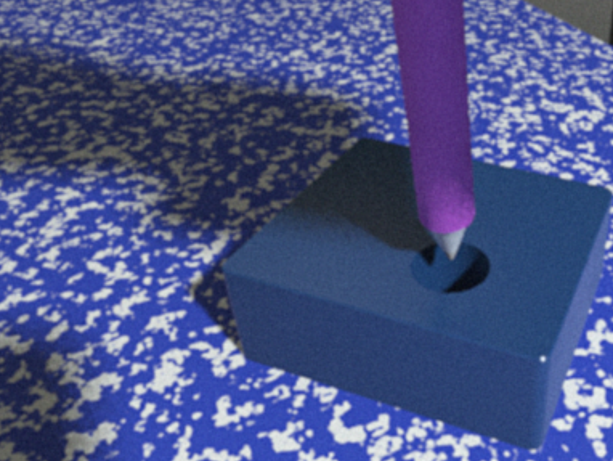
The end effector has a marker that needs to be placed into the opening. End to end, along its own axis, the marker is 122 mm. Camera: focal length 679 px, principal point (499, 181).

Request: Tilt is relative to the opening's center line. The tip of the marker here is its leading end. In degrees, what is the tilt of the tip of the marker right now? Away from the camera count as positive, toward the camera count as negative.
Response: +9°
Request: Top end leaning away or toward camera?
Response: toward
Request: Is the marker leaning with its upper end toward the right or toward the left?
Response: Its upper end is leaning toward the left.
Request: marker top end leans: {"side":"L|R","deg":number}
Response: {"side":"L","deg":3}
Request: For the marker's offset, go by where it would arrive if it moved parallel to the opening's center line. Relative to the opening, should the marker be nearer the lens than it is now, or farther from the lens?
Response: Nearer
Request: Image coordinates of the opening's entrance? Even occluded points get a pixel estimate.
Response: (450, 266)
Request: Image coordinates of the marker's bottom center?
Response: (451, 257)
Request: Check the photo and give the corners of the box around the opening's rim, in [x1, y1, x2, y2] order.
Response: [410, 241, 490, 293]
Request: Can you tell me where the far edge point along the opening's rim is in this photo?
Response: (450, 241)
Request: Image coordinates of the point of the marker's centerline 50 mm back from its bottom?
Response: (433, 63)
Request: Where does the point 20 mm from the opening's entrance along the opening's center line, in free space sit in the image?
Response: (449, 190)
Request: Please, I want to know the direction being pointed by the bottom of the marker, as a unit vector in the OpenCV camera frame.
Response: [0.01, 0.74, 0.68]
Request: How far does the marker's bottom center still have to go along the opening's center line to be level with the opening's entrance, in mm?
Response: 1.1 mm
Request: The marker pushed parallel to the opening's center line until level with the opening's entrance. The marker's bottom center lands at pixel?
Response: (451, 261)
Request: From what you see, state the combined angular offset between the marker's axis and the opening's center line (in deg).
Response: 10°
